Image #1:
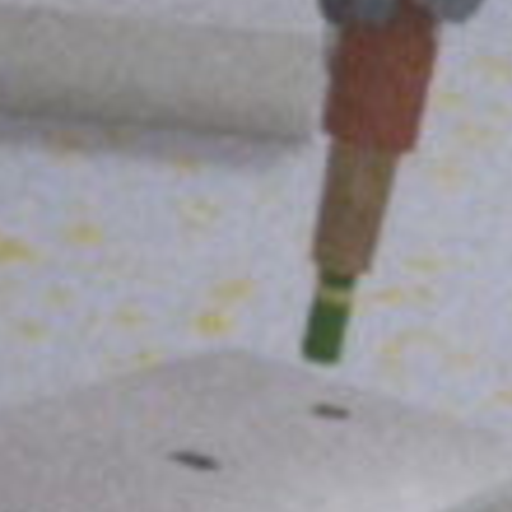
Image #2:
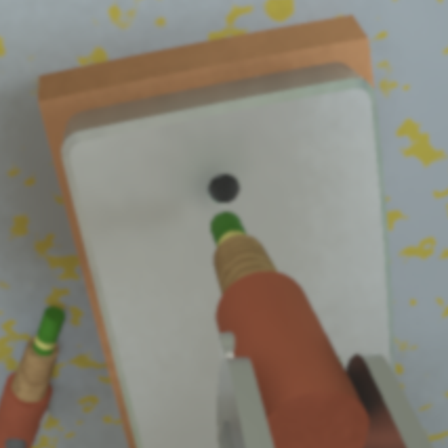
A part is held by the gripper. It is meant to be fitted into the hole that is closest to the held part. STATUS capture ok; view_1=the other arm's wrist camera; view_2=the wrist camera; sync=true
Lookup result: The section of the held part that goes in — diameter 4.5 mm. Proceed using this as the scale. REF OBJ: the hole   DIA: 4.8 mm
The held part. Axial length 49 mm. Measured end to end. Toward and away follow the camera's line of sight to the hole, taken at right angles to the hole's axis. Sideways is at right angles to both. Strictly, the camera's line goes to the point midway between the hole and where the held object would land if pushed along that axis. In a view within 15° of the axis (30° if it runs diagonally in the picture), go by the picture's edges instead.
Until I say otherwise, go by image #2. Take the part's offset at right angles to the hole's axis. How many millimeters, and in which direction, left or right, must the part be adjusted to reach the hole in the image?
1.5 mm, right
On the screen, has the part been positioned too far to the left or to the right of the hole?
It has been positioned too far to the left.
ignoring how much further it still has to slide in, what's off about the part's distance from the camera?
it's too far
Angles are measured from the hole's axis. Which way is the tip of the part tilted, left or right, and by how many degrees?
Left, 2.3 degrees
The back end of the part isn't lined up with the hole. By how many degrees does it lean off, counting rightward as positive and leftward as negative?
+2.3°
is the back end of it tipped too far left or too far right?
right
